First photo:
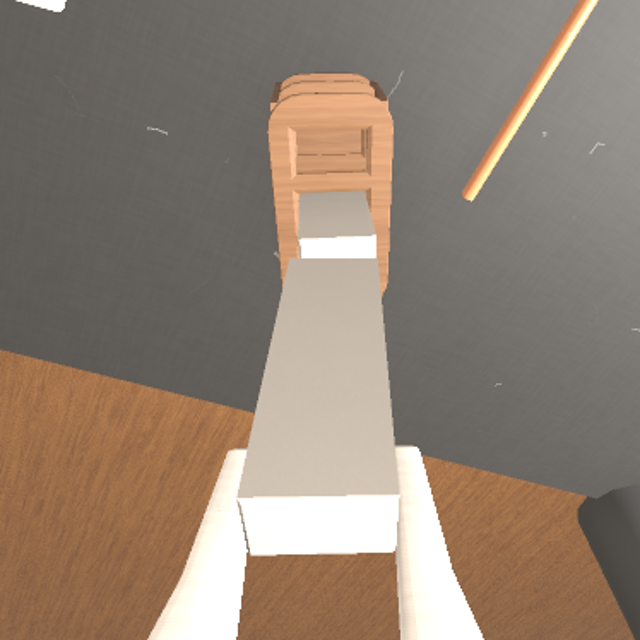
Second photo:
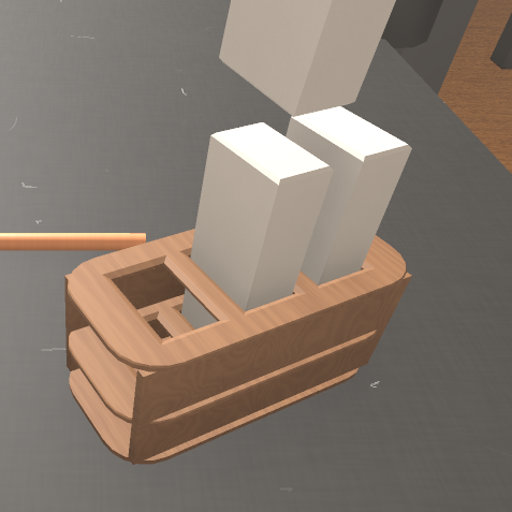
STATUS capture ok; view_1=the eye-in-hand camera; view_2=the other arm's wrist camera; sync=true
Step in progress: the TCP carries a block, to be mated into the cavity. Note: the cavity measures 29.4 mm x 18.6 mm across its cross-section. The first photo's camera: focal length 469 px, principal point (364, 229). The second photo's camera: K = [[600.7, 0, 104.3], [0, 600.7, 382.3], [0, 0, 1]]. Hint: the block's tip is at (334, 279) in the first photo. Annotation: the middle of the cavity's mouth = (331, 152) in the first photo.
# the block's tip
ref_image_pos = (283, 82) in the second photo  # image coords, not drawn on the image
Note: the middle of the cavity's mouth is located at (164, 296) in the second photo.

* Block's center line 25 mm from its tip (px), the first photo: (331, 329)
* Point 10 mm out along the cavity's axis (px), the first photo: (332, 161)
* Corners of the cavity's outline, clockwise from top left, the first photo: (293, 131), (367, 129), (366, 172), (296, 175)
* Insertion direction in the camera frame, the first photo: [-0.11, -0.48, 0.87]
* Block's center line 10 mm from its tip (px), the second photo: (297, 36)
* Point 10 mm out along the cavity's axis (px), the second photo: (167, 268)
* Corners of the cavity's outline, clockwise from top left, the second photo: (110, 276), (164, 260), (220, 318), (163, 338)
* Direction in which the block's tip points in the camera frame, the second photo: [-0.07, 0.61, 0.79]
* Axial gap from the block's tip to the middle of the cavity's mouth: 55.7 mm
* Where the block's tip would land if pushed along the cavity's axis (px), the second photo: (236, 278)
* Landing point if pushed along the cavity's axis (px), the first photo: (327, 205)
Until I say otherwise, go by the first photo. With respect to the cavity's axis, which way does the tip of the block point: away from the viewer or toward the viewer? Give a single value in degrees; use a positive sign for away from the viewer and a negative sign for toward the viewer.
+1
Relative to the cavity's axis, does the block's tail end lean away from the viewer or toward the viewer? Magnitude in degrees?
Toward, 1°
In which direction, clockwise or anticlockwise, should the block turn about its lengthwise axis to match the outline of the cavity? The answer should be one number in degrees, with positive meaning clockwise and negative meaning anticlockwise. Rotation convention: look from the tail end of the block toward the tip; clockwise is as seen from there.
0
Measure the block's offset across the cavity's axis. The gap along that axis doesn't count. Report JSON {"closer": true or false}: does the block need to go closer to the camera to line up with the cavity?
{"closer": true}
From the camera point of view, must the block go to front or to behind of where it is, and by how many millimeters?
To front, 23.7 mm
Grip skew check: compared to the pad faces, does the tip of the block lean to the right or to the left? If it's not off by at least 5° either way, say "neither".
neither
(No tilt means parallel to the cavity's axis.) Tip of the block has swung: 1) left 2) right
2
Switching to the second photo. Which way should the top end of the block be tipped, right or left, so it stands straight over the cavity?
It should be tipped left.
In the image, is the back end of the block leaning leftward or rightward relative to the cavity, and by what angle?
Rightward, 3°
